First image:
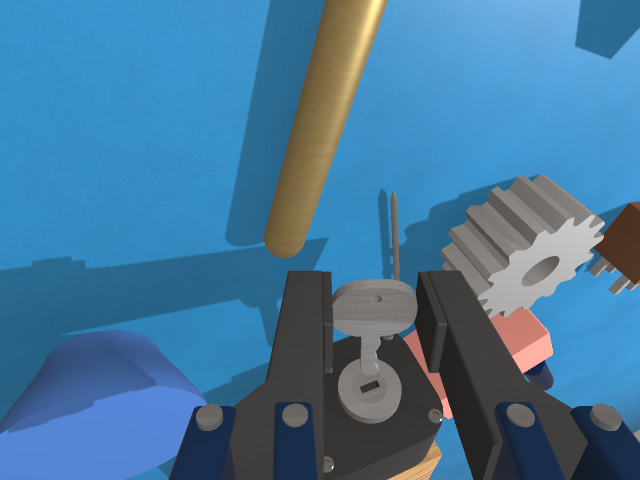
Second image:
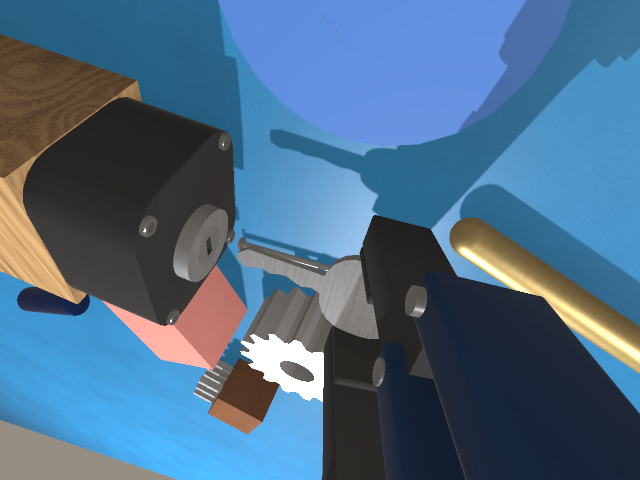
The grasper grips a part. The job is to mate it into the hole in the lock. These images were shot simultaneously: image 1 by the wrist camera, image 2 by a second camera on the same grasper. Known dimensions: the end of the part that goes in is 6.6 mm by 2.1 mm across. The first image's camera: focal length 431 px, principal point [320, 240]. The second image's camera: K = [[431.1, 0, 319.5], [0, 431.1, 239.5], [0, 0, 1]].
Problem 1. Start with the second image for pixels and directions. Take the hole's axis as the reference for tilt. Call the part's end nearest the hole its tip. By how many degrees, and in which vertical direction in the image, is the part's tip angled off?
1.7° down
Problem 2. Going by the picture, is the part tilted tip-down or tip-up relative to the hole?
tip-down
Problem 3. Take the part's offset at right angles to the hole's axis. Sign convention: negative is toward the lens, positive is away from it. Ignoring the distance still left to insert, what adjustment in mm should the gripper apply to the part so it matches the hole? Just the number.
-1
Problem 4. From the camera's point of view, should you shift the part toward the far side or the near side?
The near side
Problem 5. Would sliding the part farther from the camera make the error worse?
Yes
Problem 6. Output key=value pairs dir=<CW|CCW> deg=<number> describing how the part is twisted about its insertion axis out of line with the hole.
dir=CW deg=21.9
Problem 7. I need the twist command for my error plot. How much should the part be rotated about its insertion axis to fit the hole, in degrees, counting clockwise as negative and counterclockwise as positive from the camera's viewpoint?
21.9°
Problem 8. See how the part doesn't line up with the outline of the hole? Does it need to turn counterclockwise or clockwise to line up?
counterclockwise
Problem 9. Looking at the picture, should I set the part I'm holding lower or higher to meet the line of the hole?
lower
